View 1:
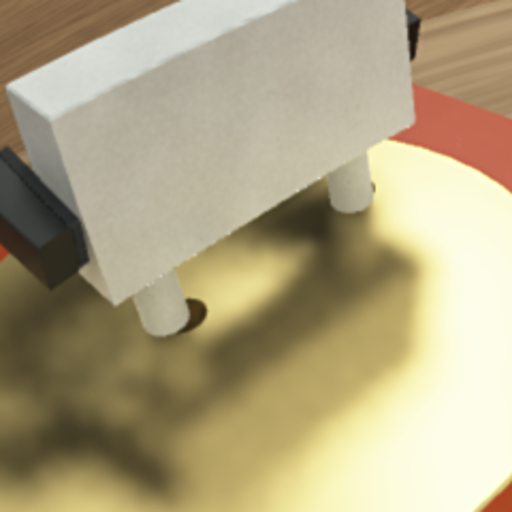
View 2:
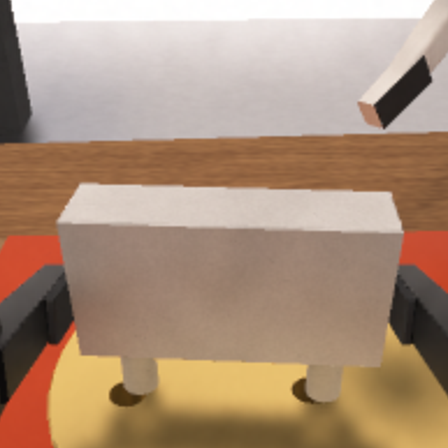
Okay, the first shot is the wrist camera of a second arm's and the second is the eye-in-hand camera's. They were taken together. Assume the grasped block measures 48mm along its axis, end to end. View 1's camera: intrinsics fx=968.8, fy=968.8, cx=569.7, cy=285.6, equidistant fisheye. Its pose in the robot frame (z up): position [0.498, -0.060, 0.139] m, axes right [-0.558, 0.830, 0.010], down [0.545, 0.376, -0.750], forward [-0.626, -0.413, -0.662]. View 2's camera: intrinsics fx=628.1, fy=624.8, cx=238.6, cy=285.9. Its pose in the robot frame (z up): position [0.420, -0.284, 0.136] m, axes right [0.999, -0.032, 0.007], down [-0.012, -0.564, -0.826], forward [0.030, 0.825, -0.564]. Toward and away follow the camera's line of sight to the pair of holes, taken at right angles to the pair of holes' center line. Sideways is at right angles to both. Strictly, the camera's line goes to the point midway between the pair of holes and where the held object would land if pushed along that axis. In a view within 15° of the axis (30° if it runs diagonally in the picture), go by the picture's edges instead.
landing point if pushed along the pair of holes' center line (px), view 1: (264, 259)
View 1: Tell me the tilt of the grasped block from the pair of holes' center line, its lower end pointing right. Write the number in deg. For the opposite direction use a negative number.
0
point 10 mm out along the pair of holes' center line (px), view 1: (261, 204)
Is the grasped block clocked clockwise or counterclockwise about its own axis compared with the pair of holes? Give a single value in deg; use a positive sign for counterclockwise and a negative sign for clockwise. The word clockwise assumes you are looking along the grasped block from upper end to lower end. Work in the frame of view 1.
-5
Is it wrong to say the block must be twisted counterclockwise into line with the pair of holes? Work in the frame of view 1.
No
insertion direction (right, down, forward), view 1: [-0.01, 0.75, 0.66]
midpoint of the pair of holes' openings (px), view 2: (219, 391)
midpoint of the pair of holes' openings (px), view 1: (272, 248)
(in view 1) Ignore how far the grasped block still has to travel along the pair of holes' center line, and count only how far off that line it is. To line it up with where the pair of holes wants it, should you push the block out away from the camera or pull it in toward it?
Push out
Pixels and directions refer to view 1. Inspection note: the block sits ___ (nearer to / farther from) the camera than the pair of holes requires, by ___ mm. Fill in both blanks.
Nearer to, 2 mm
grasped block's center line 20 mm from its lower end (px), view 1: (242, 164)
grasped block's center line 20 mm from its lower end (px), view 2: (231, 321)
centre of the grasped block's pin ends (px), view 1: (263, 258)
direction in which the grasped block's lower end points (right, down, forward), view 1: [-0.01, 0.75, 0.66]
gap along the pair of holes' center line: 0 mm
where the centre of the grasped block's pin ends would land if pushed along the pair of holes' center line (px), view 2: (231, 388)
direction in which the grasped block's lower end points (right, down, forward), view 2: [0.00, 0.82, 0.57]
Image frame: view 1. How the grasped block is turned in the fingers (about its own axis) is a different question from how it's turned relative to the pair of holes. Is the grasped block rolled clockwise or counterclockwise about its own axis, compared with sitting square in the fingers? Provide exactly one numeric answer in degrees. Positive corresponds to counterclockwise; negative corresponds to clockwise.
-4
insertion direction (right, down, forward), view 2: [-0.01, 0.83, 0.56]
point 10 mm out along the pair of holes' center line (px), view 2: (219, 359)
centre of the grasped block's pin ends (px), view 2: (231, 387)
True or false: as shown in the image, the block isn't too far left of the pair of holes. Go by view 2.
True
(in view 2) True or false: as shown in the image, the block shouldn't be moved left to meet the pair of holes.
False
